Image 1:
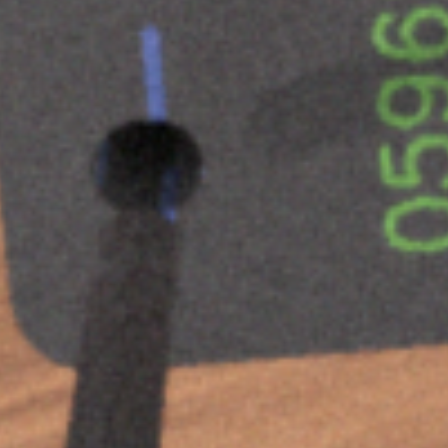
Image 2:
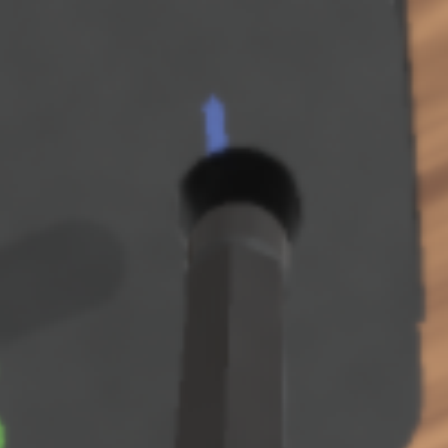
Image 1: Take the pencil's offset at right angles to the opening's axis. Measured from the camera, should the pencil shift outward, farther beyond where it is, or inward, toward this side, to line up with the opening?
Inward
